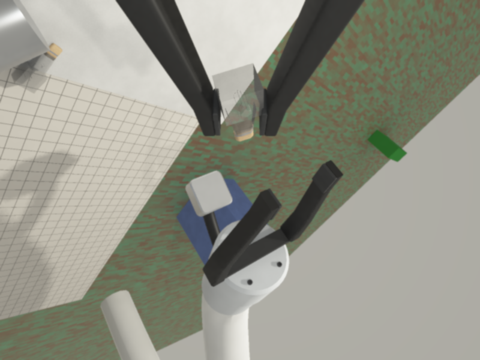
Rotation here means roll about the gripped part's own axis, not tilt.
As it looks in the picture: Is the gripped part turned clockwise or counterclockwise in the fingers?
Counterclockwise

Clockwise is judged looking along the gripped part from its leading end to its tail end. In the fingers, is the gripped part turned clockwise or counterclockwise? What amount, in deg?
17° clockwise
